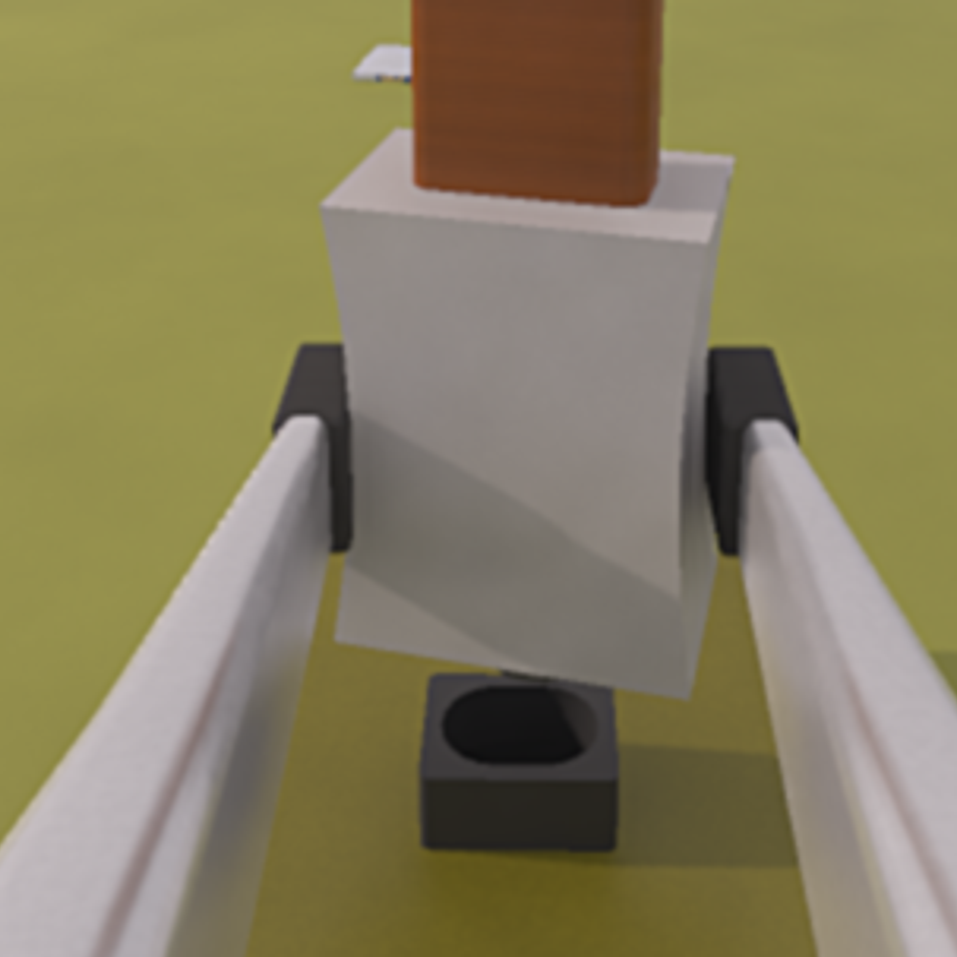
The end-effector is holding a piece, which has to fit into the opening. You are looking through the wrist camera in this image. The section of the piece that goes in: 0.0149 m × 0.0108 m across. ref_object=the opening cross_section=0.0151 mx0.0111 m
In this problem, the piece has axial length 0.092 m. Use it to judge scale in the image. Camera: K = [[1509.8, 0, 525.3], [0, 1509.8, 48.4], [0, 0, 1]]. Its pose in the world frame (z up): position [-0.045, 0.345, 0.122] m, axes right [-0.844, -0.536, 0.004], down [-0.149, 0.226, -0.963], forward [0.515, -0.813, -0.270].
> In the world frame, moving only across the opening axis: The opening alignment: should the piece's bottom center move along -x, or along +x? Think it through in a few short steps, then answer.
Move right ≈ -1.3 mm, along [-0.85, -0.53, 0.00]
Move farther from the camera ≈ -0.6 mm, along [0.53, -0.85, 0.00]
x: -1.3 × -0.85 + -0.6 × 0.53 = 0.8 mm
Answer: +x

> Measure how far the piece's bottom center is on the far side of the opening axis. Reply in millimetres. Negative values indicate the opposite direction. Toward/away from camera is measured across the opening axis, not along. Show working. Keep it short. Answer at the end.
Bottom at (533, 663), opening at (519, 724)
Gap along the axis ≈ 6.4 mm
Pushed straight in, it lands at (533, 719)
Its miss has a component of 4.7 px farther from the camera
Scale that way ≈ 7.28 px/mm
Offset = 4.7 / 7.28 = 0.6 mm
Answer: +0.6

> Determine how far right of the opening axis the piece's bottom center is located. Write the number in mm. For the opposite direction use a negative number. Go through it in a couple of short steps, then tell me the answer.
Bottom at (533, 663), opening at (519, 724)
Gap along the axis ≈ 6.4 mm
Pushed straight in, it lands at (533, 719)
Its miss has a component of 13.2 px right
Scale that way ≈ 10.41 px/mm
Offset = 13.2 / 10.41 = 1.3 mm
Answer: +1.3

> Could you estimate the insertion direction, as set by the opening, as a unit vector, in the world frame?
[0.00, 0.00, -1.00]

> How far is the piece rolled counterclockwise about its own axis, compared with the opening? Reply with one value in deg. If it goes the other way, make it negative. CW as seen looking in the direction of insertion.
-13

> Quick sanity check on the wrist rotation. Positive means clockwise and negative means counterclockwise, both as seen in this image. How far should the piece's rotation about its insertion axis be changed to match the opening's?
-13°

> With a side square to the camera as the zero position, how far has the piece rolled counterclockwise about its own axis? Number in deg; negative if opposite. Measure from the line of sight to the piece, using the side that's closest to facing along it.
-13

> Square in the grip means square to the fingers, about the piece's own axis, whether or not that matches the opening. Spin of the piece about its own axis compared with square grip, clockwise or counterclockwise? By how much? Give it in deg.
13 deg clockwise

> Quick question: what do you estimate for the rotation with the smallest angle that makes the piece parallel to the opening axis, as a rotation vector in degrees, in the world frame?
[0, 0, 0]

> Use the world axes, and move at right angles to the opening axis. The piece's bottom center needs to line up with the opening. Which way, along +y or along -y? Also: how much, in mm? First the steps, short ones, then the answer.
Move right ≈ -1.3 mm, along [-0.85, -0.53, 0.00]
Move farther from the camera ≈ -0.6 mm, along [0.53, -0.85, 0.00]
y: -1.3 × -0.53 + -0.6 × -0.85 = 1.2 mm
Answer: 1.2 mm +y

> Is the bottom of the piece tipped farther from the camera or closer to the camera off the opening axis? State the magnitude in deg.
0 deg
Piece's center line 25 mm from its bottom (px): (535, 427)
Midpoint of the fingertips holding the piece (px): (535, 406)
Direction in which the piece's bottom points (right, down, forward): [0.00, 0.96, 0.27]
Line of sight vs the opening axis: 50 deg
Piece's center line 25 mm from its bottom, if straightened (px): (535, 427)
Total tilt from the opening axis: 0 deg
